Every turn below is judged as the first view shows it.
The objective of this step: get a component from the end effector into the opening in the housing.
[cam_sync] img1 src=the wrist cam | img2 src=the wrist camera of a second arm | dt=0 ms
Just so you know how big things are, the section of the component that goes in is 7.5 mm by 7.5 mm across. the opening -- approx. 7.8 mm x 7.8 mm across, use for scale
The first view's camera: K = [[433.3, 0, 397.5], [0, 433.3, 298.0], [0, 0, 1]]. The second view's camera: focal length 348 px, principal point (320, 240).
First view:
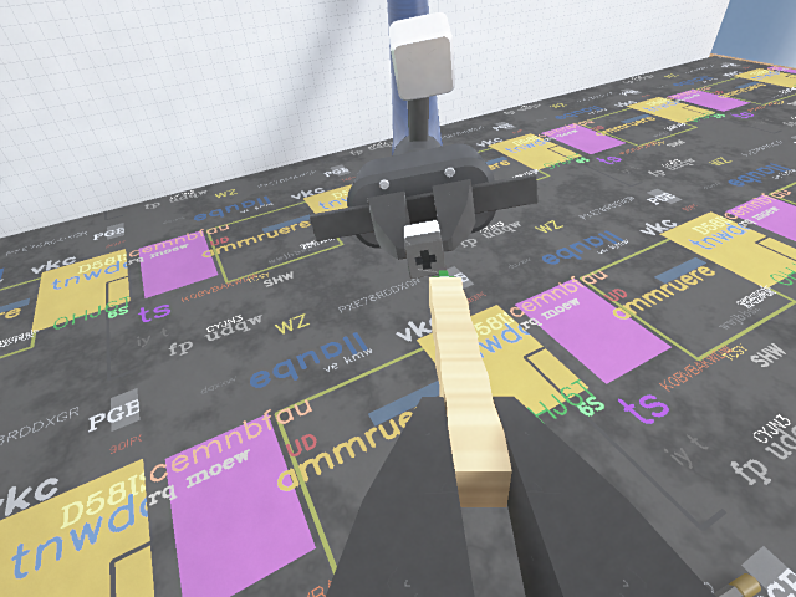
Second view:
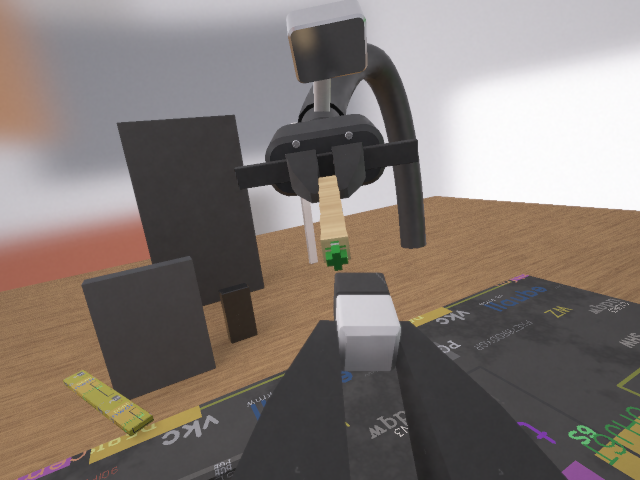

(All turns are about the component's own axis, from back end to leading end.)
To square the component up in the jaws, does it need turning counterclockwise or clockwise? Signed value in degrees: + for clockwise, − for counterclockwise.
0
